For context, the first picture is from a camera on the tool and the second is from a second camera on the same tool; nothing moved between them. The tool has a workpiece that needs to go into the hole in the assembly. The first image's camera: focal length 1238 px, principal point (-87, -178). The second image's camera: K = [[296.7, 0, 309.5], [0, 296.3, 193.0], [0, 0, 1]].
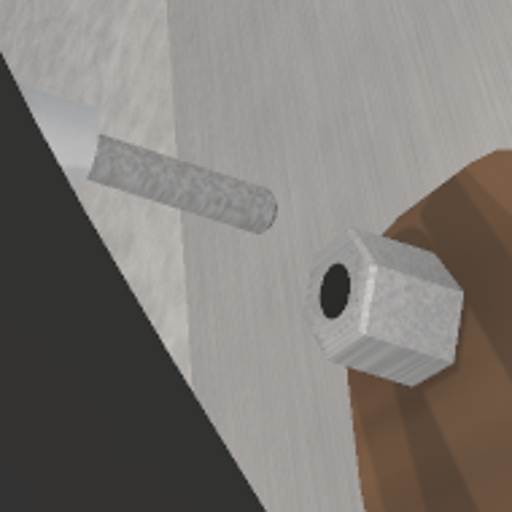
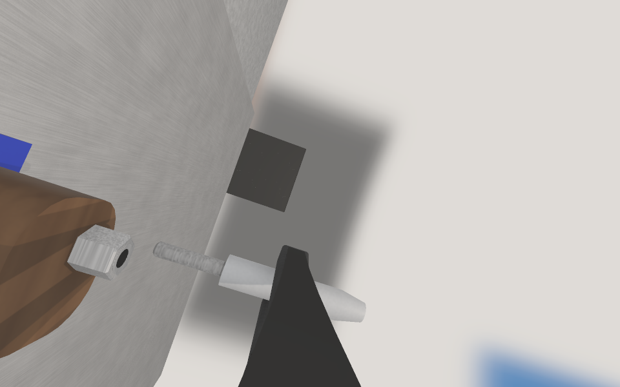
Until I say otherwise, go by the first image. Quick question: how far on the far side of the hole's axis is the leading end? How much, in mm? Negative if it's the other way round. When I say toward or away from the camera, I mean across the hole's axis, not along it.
6
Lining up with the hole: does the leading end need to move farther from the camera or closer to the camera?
Closer
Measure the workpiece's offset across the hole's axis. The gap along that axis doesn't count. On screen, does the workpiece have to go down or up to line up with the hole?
Down
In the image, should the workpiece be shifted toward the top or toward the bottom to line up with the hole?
Toward the bottom
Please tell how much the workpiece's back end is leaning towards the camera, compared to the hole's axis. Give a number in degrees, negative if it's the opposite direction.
0
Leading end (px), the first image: (268, 213)
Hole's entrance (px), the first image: (335, 291)
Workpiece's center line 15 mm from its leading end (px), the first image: (111, 162)
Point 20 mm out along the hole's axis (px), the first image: (111, 220)
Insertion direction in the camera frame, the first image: [0.93, 0.33, 0.13]
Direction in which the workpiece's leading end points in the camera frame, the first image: [0.93, 0.33, 0.13]
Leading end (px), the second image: (155, 248)
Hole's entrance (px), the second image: (122, 258)
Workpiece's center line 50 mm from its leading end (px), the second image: (338, 305)
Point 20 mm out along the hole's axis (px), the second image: (208, 284)
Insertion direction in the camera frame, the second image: [-0.94, -0.33, -0.10]
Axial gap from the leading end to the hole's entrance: 4 mm
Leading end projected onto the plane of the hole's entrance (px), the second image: (140, 243)
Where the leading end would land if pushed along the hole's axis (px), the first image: (307, 225)
